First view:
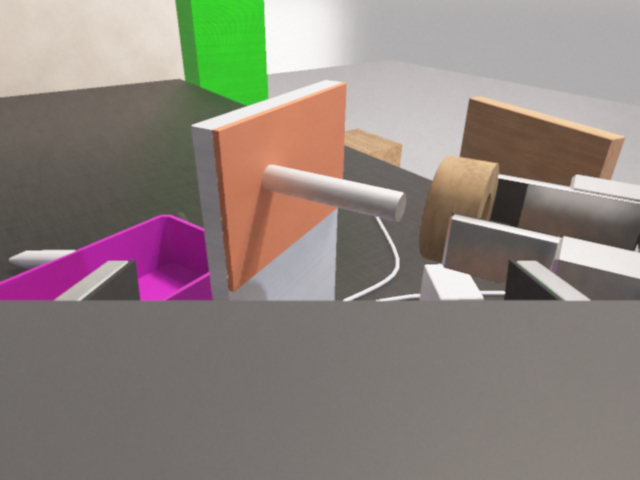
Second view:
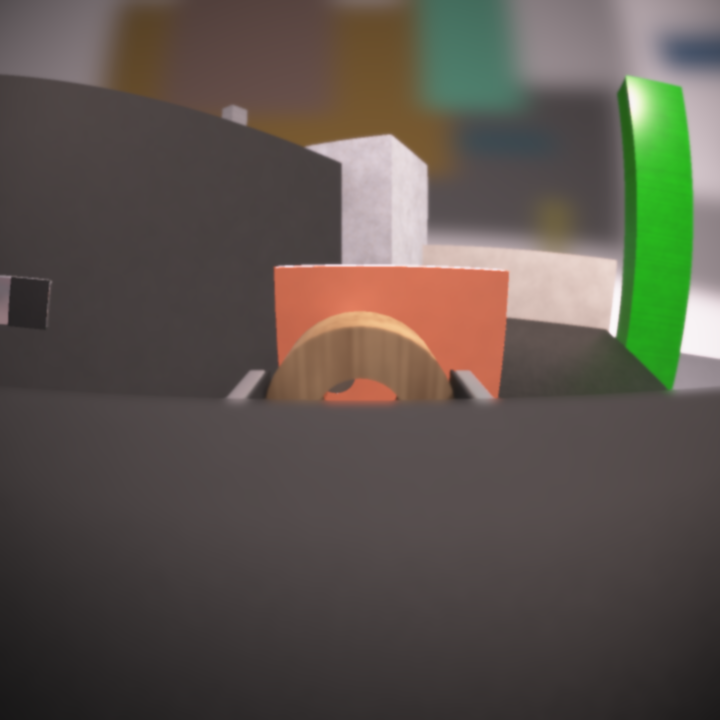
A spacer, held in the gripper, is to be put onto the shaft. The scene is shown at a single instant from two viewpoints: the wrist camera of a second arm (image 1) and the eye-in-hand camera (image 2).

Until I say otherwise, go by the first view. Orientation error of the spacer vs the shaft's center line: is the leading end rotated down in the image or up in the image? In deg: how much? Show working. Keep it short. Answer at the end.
Leading end at (436, 207)
10 mm back along its center line: (465, 214)
If it were straight, that would be at (465, 214)
The difference has a component of 0.0 px up in the image
At about 2.99 px/mm, that's 0.0 / 2.99 = 0.0 mm
Its rear end leans asin(0.0 / 10) = 0° that way
So: 0°
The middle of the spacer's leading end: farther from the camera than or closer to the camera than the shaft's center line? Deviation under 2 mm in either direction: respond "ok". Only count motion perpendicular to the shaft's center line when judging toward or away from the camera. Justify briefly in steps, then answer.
The first view: leading end at (436, 207), shaft at (401, 207)
The second view: leading end at (359, 390), shaft at (335, 374)
Let g be the gap along the axis, d the offset away from the first view's camera, and s the offset downward in the first view
s ≈ -2.6 mm
In the first view it looks 11.9 mm out along the axis: 0.96 g + 0.28 d = 11.9
In the second view it looks 6.0 mm across the axis (right is positive): 0.97 d - 0.24 s = 6.0
Solving: g = 10.8 mm, d = 5.5 mm
So: farther
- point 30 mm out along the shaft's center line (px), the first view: (489, 227)
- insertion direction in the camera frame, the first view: [-0.88, -0.25, 0.41]
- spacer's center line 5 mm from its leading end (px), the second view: (359, 398)
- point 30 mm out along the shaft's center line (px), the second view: (325, 428)
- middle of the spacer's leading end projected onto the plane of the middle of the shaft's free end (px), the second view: (359, 374)
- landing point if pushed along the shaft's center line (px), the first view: (407, 201)
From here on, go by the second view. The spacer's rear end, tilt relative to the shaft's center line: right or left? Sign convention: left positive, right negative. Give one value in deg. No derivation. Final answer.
0
